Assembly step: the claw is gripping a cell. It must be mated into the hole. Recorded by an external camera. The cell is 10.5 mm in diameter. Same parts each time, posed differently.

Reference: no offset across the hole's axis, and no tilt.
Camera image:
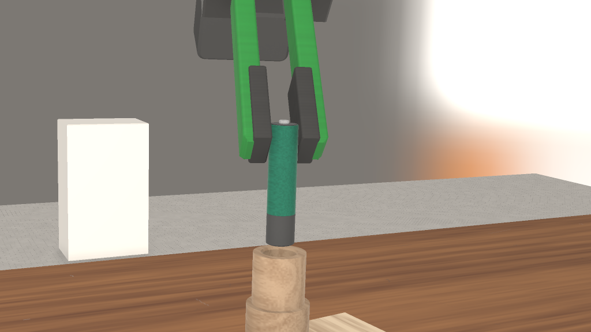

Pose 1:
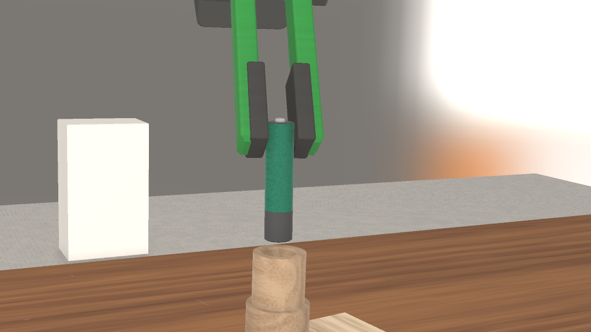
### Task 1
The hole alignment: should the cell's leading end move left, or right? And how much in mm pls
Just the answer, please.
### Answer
Right, 0.7 mm
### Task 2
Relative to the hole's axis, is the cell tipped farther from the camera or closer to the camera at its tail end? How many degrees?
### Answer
0°
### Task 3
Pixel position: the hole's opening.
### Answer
(279, 251)
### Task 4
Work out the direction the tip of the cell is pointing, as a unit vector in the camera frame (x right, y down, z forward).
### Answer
[-0.02, 0.99, 0.16]

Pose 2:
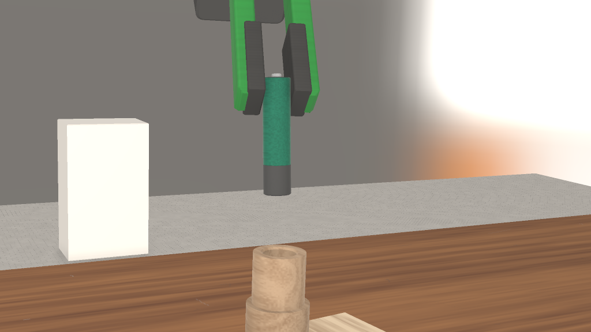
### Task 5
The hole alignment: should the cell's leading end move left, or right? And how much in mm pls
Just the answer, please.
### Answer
Right, 1.6 mm
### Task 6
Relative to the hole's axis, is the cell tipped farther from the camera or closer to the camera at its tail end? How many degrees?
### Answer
Farther, 4°
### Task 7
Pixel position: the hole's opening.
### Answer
(279, 251)
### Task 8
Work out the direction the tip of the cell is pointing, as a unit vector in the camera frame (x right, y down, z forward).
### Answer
[0.01, 1.00, 0.10]

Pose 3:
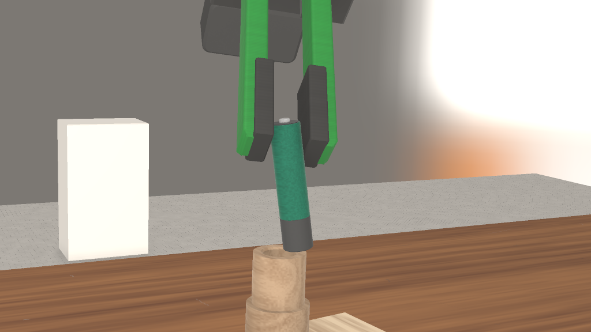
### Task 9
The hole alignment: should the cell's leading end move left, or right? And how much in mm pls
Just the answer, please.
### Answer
Left, 6.6 mm
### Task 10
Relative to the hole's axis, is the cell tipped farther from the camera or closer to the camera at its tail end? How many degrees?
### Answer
Closer, 2°
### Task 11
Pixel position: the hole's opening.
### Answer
(279, 251)
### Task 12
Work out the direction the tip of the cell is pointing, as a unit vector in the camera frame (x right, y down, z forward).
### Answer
[0.11, 0.98, 0.19]
